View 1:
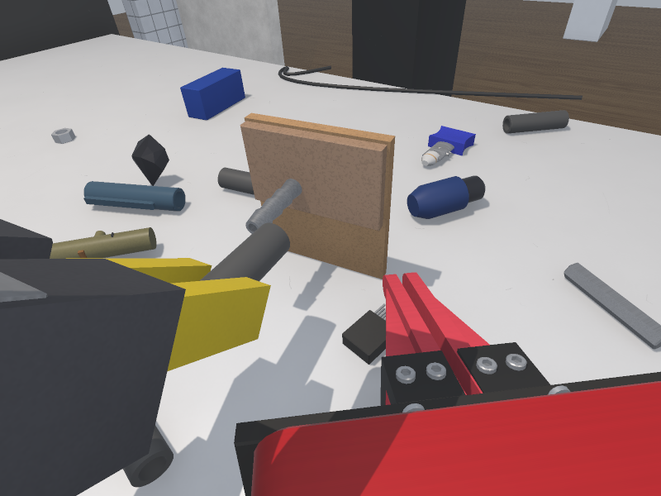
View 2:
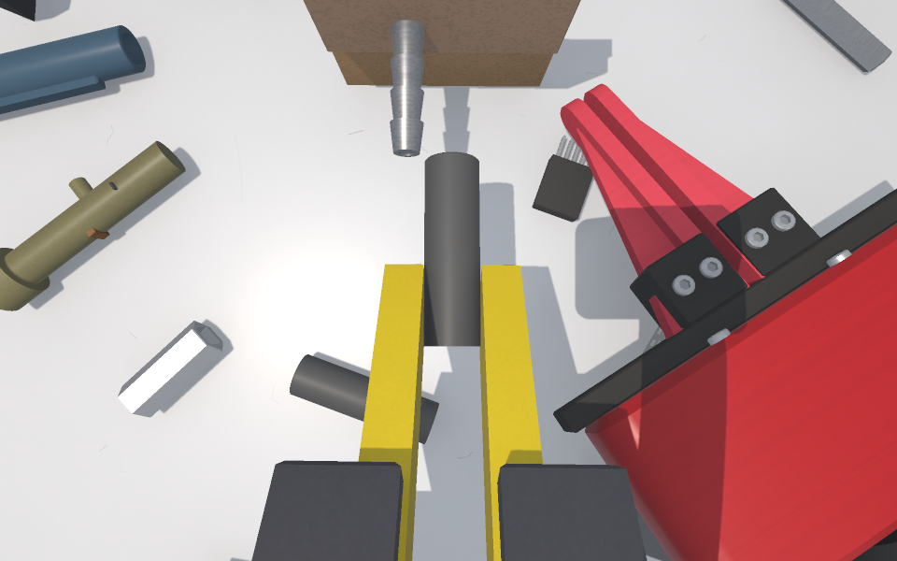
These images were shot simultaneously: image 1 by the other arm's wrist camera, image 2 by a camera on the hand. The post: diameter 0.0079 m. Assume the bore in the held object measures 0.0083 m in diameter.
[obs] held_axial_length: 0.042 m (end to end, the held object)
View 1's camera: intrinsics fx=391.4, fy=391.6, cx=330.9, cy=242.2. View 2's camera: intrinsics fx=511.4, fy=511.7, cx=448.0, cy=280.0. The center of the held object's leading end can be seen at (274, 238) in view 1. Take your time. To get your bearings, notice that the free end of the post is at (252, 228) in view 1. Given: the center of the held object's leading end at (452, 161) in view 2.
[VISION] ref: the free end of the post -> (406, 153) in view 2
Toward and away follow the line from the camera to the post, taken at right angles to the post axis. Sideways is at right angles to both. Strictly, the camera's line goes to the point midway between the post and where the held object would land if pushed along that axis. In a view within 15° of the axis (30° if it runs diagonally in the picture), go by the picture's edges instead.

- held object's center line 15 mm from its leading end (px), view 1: (249, 263)
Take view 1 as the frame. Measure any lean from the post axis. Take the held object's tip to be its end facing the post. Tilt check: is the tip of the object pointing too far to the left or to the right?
right
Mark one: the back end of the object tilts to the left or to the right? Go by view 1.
left
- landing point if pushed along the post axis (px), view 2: (452, 153)
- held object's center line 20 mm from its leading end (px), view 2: (452, 247)
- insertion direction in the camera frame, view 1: [0.43, -0.60, 0.67]
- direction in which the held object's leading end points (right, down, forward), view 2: [0.00, -0.99, 0.13]
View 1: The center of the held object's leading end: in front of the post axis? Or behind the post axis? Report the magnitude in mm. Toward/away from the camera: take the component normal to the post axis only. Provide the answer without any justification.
in front, 6.9 mm
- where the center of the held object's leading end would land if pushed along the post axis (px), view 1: (277, 234)
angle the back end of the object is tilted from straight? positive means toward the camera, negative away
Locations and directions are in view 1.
+4°
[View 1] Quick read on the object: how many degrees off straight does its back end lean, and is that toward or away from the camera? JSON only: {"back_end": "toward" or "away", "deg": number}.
{"back_end": "toward", "deg": 4}
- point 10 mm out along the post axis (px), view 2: (406, 196)
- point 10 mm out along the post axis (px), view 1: (236, 245)
